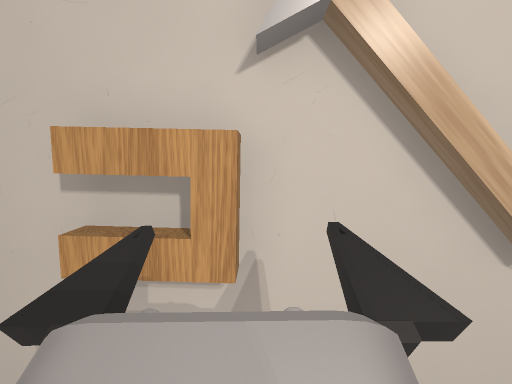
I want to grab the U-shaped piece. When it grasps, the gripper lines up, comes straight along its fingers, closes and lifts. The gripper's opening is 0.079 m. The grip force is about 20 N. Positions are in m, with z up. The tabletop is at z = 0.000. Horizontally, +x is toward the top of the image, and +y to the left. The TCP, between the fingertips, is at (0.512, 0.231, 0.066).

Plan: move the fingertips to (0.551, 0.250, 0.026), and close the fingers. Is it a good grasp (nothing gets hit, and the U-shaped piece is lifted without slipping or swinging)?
No.

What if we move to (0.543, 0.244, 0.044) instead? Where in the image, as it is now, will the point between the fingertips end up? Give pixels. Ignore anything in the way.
(218, 159)

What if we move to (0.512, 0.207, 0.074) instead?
(296, 234)

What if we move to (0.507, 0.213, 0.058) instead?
(278, 234)

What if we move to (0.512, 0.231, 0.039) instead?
(243, 215)
